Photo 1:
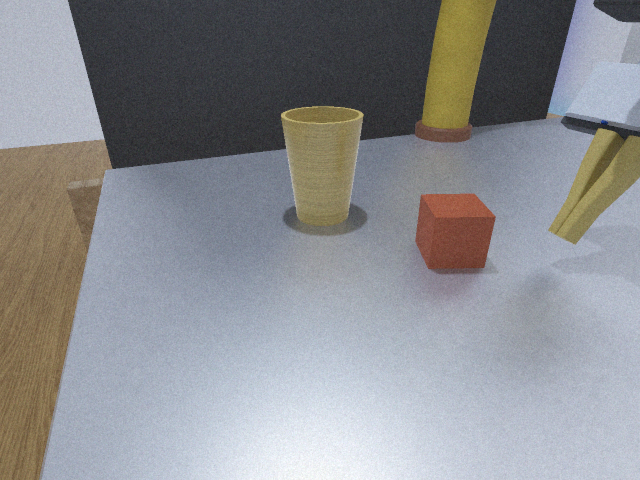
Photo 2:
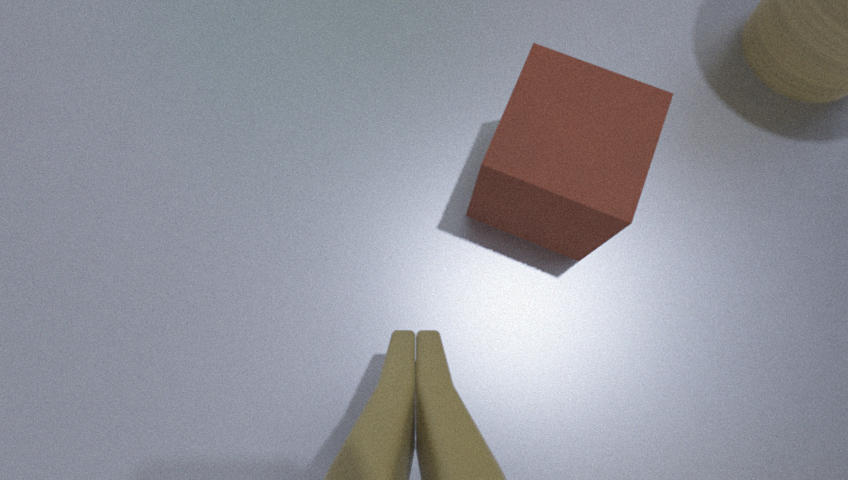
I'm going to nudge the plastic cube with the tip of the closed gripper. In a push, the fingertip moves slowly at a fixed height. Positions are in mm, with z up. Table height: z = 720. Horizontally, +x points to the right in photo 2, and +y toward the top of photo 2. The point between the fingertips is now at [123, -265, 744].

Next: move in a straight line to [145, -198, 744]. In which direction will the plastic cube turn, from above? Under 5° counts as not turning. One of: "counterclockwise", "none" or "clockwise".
clockwise

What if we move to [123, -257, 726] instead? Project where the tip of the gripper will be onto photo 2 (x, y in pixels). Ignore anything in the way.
[415, 341]

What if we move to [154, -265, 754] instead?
[527, 362]

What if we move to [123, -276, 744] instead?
[415, 403]

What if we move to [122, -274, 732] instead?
[414, 397]
